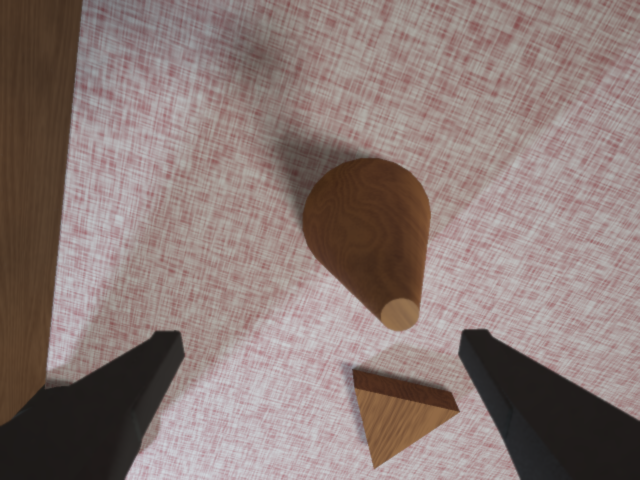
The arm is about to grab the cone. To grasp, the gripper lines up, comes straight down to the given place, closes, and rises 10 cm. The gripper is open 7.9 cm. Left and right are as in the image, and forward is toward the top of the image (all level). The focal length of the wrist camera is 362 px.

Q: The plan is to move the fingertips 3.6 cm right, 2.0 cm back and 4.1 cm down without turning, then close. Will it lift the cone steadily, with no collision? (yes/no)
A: no

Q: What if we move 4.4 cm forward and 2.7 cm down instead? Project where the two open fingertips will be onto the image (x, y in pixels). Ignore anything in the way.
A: [194, 172] and [448, 171]

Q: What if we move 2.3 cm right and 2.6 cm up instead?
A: [245, 419] and [604, 417]

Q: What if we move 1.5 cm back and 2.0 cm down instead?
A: [209, 343] and [433, 342]

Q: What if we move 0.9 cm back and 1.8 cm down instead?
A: [206, 332] and [436, 331]
